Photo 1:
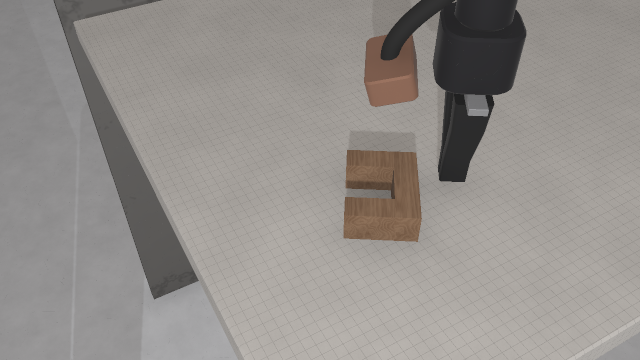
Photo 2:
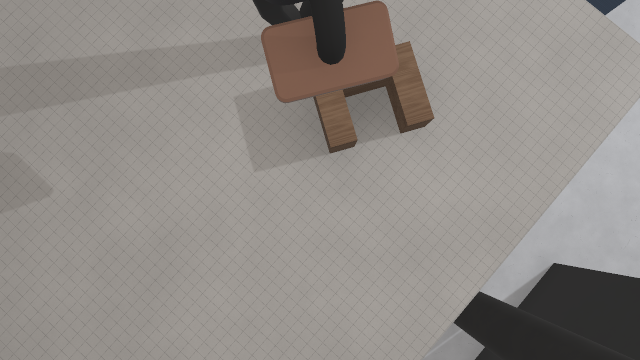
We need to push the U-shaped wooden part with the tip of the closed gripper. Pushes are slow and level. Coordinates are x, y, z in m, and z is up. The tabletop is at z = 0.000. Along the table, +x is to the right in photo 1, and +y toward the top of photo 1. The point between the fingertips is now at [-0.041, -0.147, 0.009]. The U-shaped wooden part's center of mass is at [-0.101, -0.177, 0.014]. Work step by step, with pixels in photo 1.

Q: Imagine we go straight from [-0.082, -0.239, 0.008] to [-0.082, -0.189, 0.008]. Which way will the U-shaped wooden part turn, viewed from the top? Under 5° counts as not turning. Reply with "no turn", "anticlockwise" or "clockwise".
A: Center of mass: [386, 194]
Path: [416, 255] to [410, 208]
Looking along the push, its line passes 0.019 m right of the center of mass.
Pushing on the right turns it counterclockwise.
Answer: anticlockwise
